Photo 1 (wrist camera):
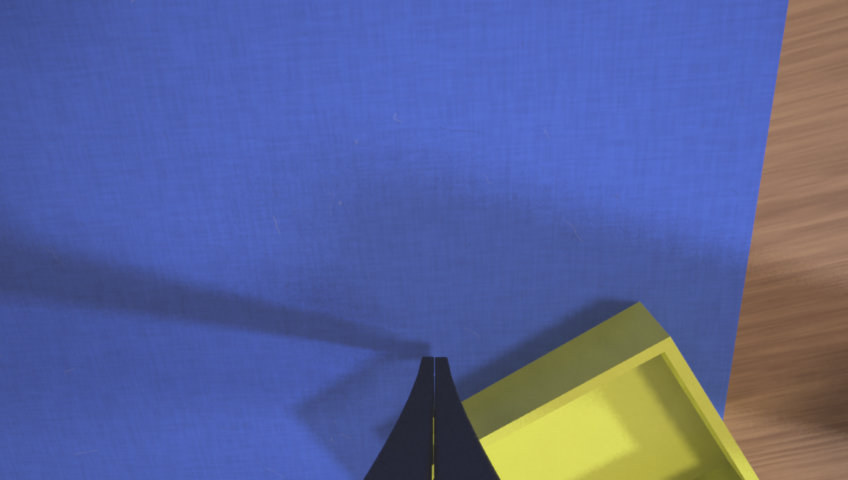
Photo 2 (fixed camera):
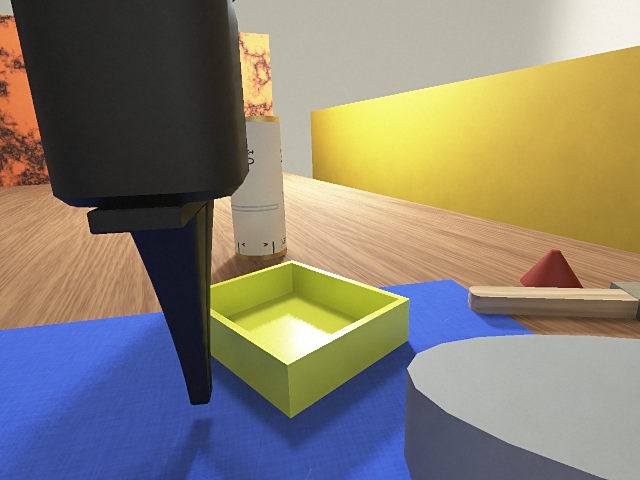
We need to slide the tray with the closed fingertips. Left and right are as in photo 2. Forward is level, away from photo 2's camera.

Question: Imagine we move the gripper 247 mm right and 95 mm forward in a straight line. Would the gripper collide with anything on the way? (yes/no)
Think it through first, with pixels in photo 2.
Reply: Path of the gripper's tip: [202, 398] to [616, 292]
Height above the table: 9 mm to 9 mm
After 19 mm, a finger hits the tray at [255, 343].
Answer: yes
